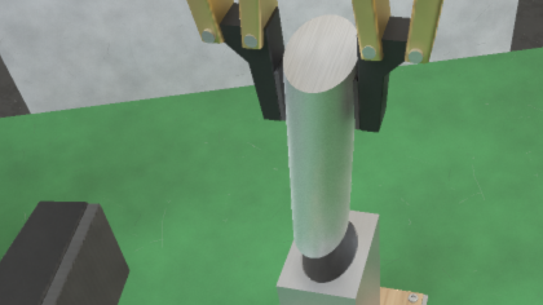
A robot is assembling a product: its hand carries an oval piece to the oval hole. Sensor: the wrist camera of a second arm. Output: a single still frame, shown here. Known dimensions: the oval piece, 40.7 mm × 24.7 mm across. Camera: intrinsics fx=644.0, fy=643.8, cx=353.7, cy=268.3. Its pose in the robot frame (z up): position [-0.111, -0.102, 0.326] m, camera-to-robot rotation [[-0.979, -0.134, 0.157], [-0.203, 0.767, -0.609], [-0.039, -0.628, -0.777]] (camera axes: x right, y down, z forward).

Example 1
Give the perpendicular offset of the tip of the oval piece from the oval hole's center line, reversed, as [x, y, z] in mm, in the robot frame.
[-3.9, 3.8, 0.0]
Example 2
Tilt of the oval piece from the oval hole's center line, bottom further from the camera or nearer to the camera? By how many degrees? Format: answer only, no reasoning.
7° further
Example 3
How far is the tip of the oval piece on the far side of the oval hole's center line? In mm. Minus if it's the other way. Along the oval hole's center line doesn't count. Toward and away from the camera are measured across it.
4.8
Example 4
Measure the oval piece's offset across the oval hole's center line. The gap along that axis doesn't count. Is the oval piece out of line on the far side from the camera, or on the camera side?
On the far side from the camera, 4.8 mm.
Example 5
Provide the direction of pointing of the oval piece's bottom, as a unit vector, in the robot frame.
[0.11, -0.10, -0.99]
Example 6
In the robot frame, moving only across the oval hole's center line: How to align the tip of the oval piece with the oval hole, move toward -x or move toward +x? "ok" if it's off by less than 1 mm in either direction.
-x
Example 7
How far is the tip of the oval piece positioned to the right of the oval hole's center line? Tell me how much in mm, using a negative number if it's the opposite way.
-2.5
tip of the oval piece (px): [321, 222]
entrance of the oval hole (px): [329, 248]
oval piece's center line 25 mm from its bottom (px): [321, 188]
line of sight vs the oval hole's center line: 41°
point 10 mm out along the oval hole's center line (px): [328, 234]
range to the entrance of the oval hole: 30.9 cm
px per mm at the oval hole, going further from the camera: 1.6
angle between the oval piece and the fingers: 8°
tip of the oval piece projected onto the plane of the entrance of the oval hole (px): [323, 241]
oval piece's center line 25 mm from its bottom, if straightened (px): [317, 183]
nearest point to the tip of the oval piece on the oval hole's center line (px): [327, 229]
